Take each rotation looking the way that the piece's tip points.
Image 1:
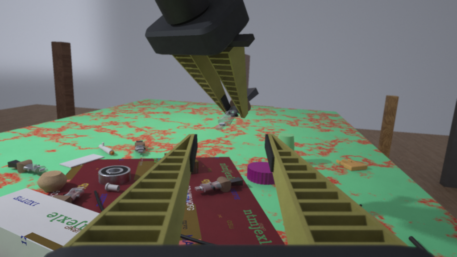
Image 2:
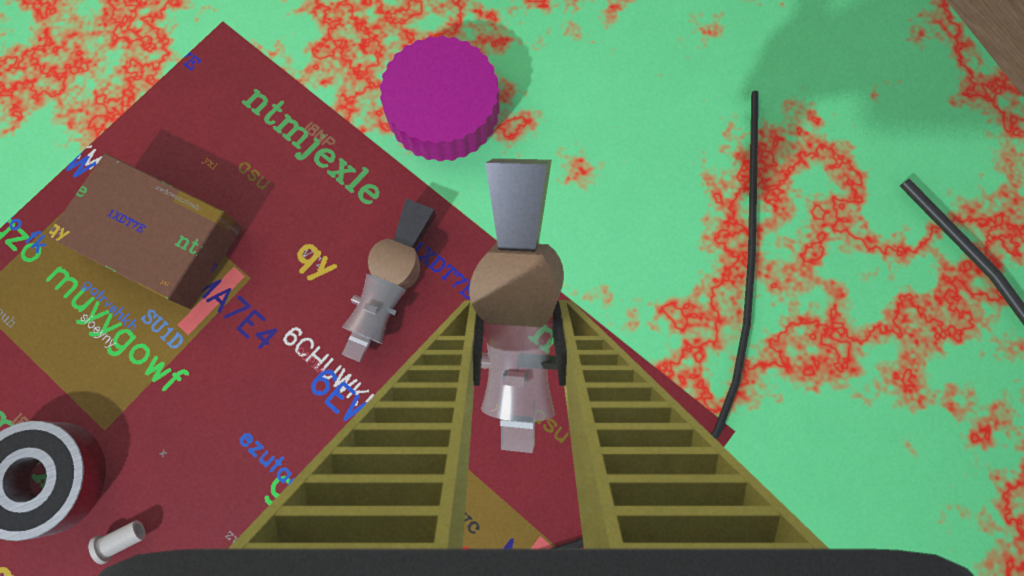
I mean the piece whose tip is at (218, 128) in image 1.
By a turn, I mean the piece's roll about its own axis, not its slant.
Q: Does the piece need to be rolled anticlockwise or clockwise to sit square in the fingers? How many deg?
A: 11° anticlockwise

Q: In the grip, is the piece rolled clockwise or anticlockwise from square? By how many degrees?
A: 11° clockwise

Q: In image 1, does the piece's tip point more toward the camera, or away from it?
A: toward
